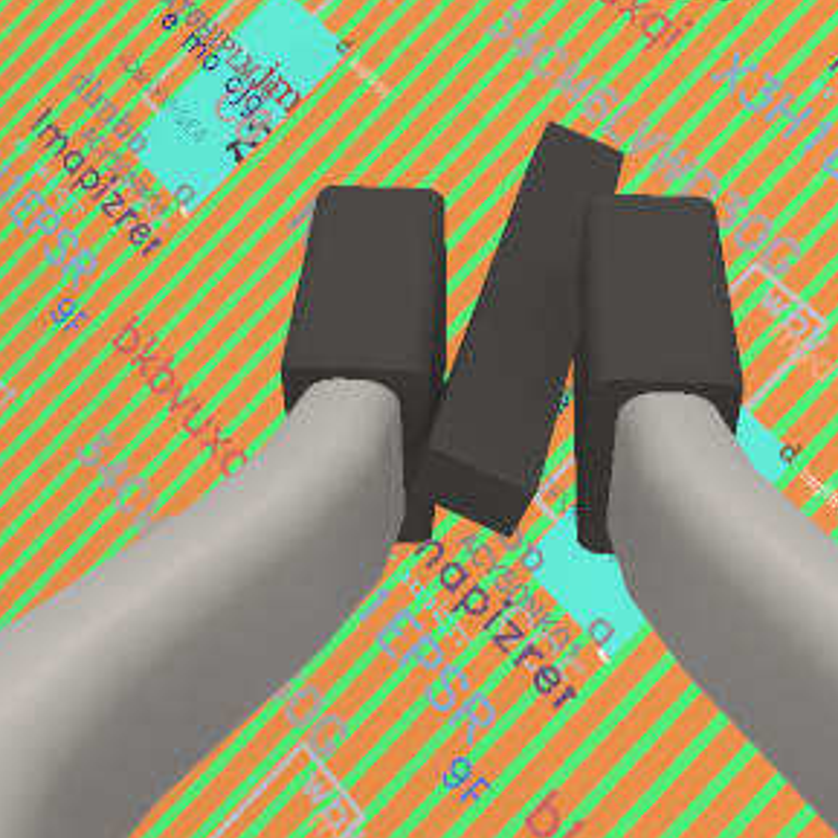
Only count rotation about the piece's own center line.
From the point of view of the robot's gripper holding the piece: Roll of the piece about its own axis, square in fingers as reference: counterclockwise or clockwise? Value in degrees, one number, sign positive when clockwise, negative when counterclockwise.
+19
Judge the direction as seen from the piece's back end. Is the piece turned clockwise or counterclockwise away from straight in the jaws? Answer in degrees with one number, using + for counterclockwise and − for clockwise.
-19
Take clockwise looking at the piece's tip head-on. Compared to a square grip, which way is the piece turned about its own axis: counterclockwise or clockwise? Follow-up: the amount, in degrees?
19° counterclockwise
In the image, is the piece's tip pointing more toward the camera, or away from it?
away
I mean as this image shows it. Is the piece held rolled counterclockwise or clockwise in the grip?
clockwise
